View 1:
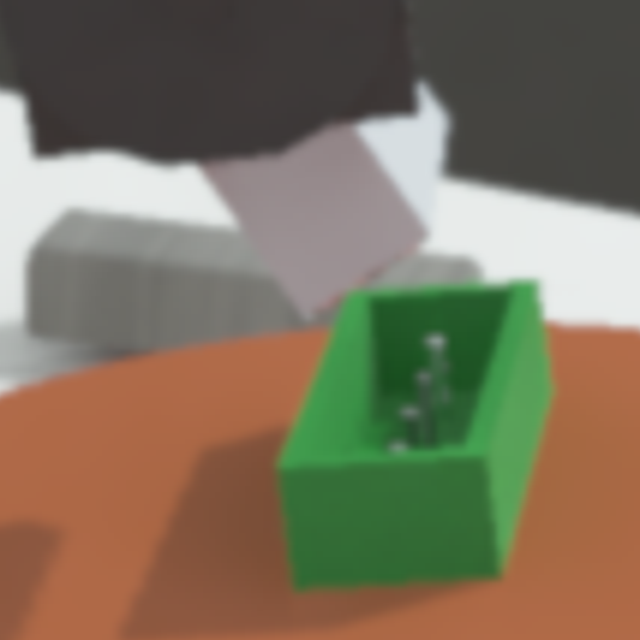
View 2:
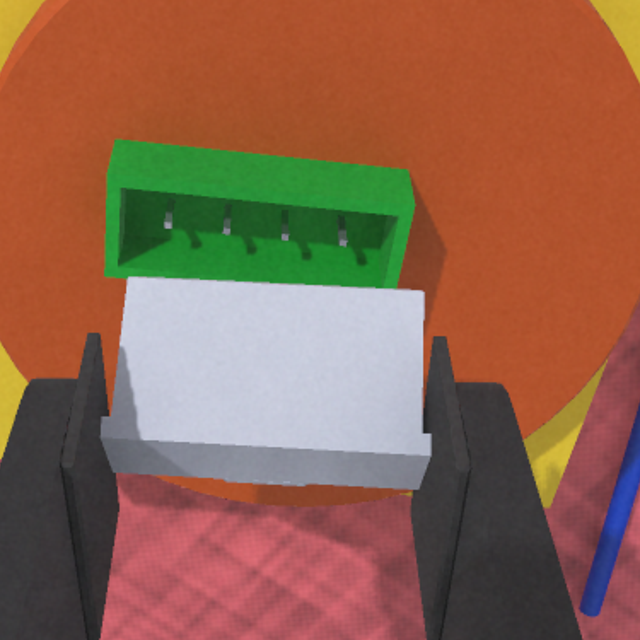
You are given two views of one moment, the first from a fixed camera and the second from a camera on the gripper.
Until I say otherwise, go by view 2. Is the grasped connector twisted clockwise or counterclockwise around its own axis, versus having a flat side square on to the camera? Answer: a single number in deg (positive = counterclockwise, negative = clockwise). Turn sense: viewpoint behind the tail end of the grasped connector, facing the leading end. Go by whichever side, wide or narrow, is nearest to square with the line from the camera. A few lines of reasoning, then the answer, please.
Across its leading end, its midline runs from (133, 296) to (418, 310)
Square to the camera, that would run from (133, 294) to (417, 313)
So it's rolled about 2° counterclockwise
Final answer: +2
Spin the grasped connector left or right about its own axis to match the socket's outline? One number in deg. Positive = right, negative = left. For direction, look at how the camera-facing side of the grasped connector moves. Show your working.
Across its leading end, its midline runs from (133, 296) to (418, 310)
Matched to the socket, that would run from (132, 289) to (415, 317)
So it's rolled about 6° left
Final answer: +6
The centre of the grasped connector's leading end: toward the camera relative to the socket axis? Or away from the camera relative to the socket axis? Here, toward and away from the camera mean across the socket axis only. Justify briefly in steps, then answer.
View 2: leading end at (275, 303), socket at (255, 241)
View 1: leading end at (380, 217), socket at (414, 368)
Let g be the gap along the axis, d the offset away from view 2's camera, and s the offset to the right in view 2
s ≈ 2.0 mm
In view 2 it looks 5.7 mm out along the axis: 0.51 g + 0.86 d - 0.01 s = 5.7
In view 1 it looks 8.8 mm out along the axis: 0.94 g + 0.02 d - 0.33 s = 8.8
Solving: g = 10.0 mm, d = 0.7 mm
Final answer: away
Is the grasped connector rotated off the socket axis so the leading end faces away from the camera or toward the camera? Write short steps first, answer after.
If it were straight, the grasped connector would be seen about 34° from end-on
It's seen about 62° from end-on
Its tail end leans 62 - 34 = 28° away from the camera, so its leading end points toward the camera
Final answer: toward
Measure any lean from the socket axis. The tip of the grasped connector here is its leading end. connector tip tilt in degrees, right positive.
3
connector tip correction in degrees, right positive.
-3
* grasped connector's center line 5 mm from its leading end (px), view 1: (331, 147)
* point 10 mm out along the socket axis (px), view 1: (394, 206)
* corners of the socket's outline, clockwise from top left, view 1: (367, 296), (515, 286), (465, 447), (303, 457)
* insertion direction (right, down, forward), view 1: [0.12, 0.94, 0.31]
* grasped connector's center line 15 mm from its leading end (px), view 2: (265, 451)
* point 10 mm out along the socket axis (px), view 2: (254, 296)
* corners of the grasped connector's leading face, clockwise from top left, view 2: (128, 274), (424, 288), (413, 331), (138, 317)
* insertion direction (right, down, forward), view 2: [0.02, -0.65, 0.76]
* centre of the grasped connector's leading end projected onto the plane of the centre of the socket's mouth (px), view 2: (275, 248)
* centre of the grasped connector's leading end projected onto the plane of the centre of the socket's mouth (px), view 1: (400, 381)
